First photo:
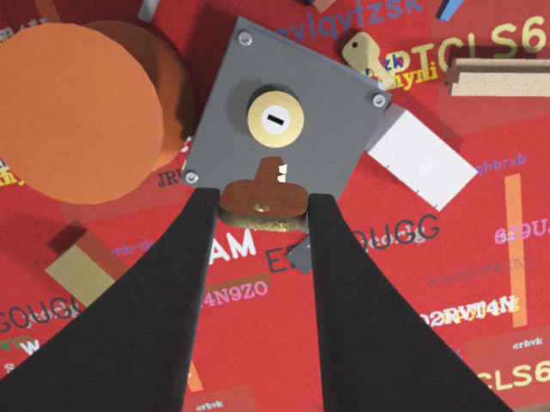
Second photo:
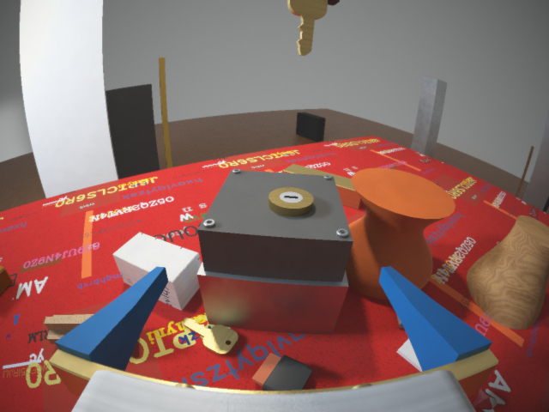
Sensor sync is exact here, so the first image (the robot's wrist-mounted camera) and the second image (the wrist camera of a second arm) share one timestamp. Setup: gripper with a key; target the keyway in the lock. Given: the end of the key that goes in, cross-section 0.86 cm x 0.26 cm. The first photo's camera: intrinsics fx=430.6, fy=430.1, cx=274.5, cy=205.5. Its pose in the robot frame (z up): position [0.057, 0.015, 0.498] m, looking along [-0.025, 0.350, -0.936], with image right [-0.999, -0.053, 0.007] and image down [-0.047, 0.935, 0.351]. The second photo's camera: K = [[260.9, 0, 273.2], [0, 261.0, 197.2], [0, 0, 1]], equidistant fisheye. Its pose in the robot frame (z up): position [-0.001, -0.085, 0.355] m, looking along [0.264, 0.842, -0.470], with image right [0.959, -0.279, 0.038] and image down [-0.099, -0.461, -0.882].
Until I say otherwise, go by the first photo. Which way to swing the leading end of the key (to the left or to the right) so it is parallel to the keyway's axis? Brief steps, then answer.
Leading end at [275, 160]
30 mm back along its center line: [265, 198]
If it were straight, that would be at [276, 189]
The difference has a component of 10.7 px to the left
At about 3.89 px/mm, that's 10.7 / 3.89 = 2.8 mm
Its back end leans asin(2.8 / 30) = 5° that way, so its leading end points to the right
So: left

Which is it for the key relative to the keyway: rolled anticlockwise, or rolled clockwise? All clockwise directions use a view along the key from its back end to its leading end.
anticlockwise

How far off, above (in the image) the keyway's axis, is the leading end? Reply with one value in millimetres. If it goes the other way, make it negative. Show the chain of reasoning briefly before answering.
Leading end at [275, 160], keyway at [275, 119]
Gap along the axis ≈ 85.1 mm
Pushed straight in, it lands at [274, 118]
Its miss has a component of 1.8 px toward the top of the picture
Scale that way ≈ 1.98 px/mm
Offset = 1.8 / 1.98 = 0.9 mm
So: +0.9

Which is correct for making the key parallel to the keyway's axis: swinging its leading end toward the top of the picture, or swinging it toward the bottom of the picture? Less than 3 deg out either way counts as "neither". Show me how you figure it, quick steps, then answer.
Leading end at [275, 160]
30 mm back along its center line: [265, 198]
If it were straight, that would be at [276, 189]
The difference has a component of 8.5 px toward the bottom of the picture
At about 3.67 px/mm, that's 8.5 / 3.67 = 2.3 mm
Its back end leans asin(2.3 / 30) = 4° that way, so its leading end points toward the top of the picture
So: down
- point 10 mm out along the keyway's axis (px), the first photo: [275, 123]
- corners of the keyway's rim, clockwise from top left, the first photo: [268, 113], [284, 120], [282, 126], [266, 119]
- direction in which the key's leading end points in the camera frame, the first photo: [0.09, -0.42, 0.90]
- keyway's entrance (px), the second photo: [291, 197]
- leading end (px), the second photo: [302, 55]
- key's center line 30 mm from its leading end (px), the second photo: [307, 4]
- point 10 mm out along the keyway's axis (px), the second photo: [292, 182]
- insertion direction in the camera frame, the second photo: [-0.04, 0.88, 0.47]
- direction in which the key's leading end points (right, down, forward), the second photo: [-0.10, 0.92, 0.37]
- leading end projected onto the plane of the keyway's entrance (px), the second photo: [292, 197]
